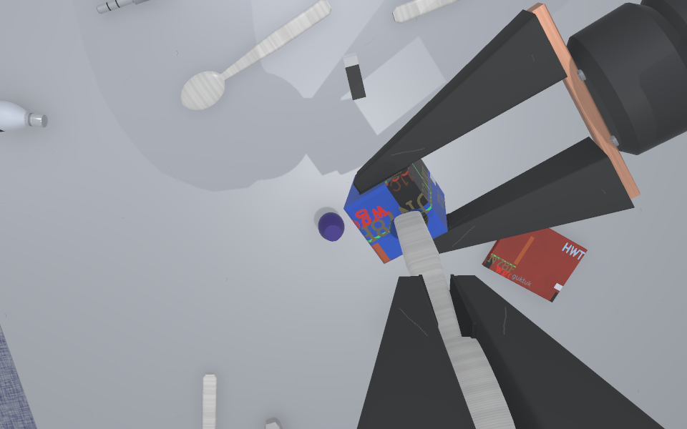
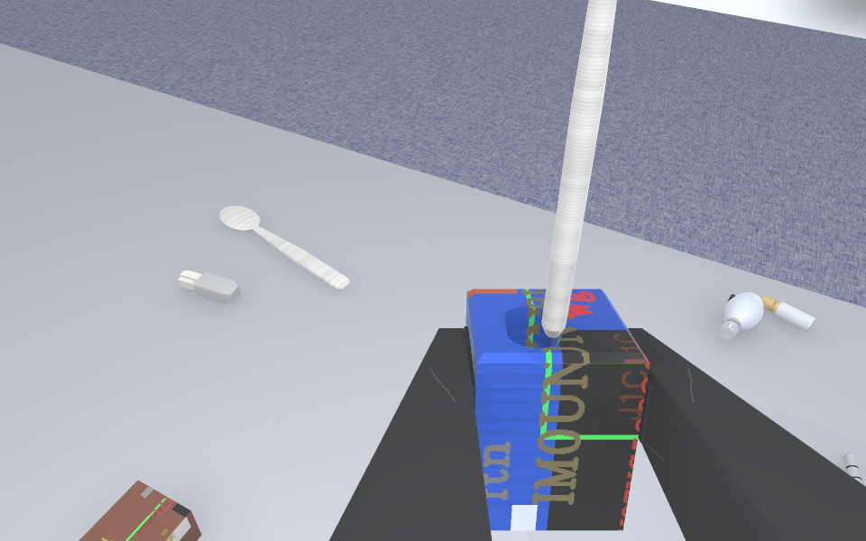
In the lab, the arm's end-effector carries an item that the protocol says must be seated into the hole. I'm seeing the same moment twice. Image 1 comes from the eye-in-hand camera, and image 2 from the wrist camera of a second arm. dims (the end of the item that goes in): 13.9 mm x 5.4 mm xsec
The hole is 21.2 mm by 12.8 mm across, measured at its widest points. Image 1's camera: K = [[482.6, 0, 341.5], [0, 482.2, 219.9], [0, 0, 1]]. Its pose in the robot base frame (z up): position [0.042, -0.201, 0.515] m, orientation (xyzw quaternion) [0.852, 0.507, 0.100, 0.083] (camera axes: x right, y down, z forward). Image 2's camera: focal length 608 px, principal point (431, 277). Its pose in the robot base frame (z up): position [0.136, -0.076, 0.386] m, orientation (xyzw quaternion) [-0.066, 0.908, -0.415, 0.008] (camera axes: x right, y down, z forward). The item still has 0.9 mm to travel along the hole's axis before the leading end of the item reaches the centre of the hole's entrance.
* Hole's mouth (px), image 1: (408, 224)
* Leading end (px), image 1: (406, 215)
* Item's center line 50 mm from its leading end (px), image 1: (421, 257)
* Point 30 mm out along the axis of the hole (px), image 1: (406, 254)
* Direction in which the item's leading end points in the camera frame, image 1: [0.01, -0.34, 0.94]
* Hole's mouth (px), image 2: (531, 326)
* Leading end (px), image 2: (553, 327)
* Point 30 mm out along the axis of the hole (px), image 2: (540, 206)
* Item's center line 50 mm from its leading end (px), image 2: (584, 121)
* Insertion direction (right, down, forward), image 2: [0.00, 0.92, 0.39]
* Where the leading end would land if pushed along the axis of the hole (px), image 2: (553, 330)
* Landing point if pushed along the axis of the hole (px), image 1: (406, 215)
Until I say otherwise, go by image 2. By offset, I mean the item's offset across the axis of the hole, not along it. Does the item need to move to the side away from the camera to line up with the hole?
Yes
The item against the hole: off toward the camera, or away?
toward the camera
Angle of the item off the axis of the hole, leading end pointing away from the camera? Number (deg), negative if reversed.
+10
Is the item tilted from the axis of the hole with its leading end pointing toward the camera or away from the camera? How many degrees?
Away, 10 deg
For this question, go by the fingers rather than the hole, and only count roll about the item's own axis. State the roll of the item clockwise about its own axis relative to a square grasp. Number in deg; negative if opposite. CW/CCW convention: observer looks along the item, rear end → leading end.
-17
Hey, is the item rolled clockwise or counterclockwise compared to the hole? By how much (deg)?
Clockwise, 17 deg
